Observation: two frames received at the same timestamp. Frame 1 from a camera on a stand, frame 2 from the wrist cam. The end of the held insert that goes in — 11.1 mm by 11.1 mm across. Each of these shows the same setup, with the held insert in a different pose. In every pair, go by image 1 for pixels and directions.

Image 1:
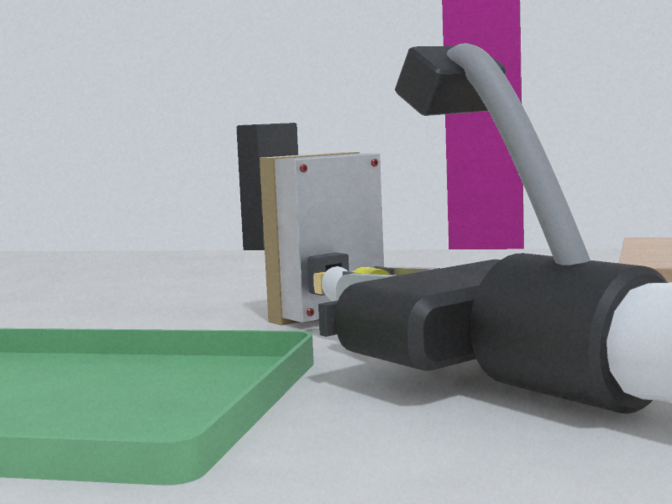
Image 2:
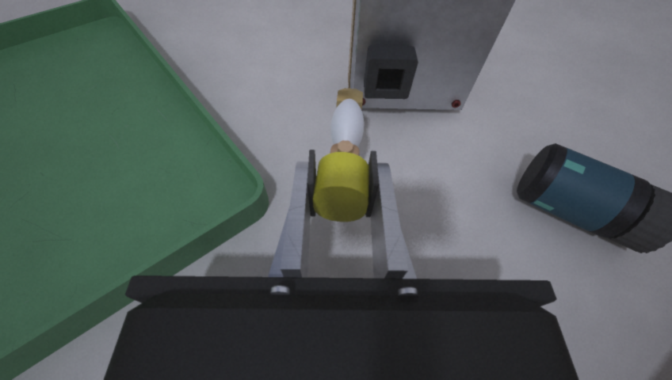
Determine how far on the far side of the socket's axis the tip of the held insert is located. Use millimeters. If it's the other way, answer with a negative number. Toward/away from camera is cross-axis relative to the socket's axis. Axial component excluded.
-18.6
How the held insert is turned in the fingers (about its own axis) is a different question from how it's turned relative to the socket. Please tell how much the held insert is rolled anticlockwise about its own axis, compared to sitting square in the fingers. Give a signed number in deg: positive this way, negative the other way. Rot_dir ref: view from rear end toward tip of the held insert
0
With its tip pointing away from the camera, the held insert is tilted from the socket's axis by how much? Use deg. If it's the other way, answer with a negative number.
5
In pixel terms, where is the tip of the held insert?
x=317, y=280
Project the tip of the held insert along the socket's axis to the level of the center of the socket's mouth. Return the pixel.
x=307, y=279

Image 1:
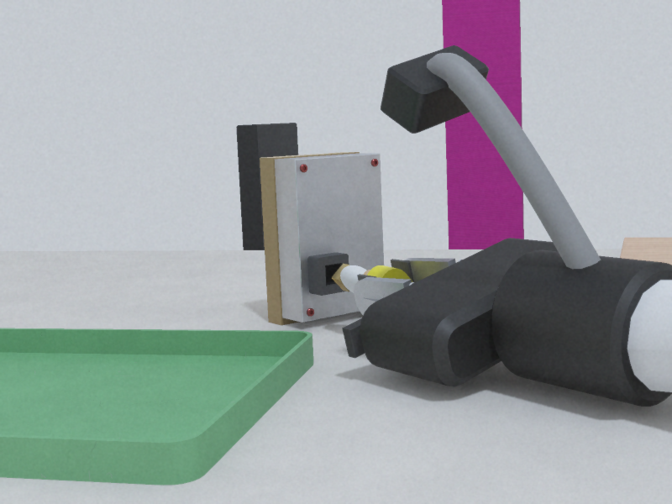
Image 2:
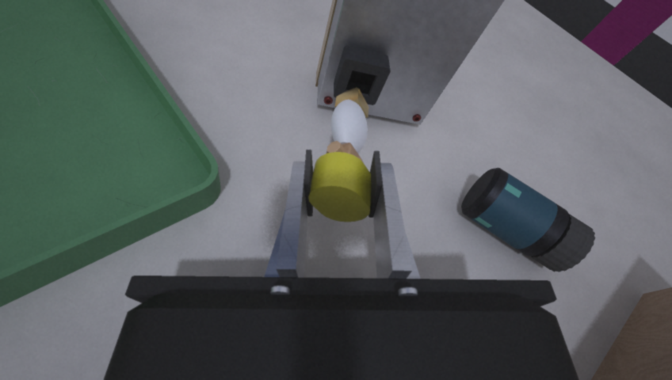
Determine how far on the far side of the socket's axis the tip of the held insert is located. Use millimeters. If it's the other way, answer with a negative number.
-4.1
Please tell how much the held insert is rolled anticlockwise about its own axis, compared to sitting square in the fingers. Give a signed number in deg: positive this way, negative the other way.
29
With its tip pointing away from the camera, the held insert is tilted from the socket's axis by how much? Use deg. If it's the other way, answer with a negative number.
6
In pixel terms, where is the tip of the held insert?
x=338, y=275
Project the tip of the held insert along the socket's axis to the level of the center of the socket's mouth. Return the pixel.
x=328, y=274

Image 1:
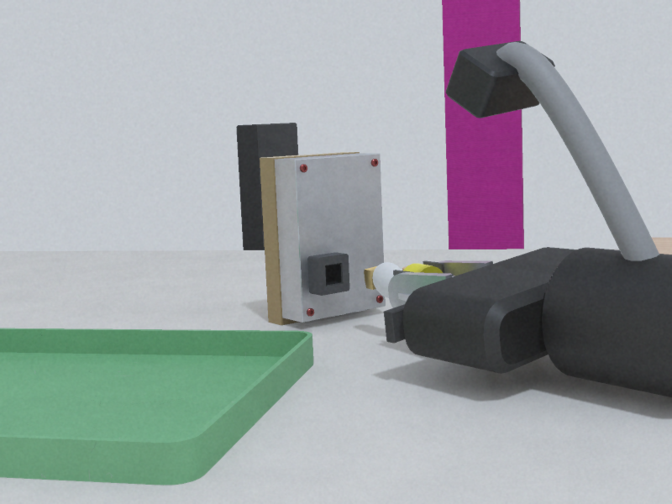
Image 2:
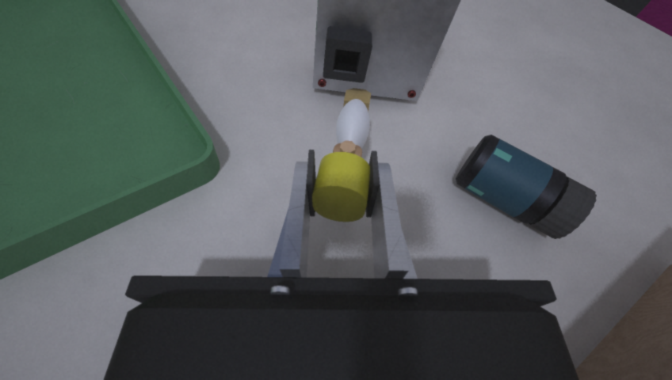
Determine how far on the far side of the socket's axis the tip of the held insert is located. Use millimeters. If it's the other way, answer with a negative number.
6.0
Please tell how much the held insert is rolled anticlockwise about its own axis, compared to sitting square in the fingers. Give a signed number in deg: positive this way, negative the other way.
0
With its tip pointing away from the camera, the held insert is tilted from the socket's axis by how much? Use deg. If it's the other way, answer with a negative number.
6
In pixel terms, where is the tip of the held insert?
x=368, y=275
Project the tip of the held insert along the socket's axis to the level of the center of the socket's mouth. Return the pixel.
x=342, y=271
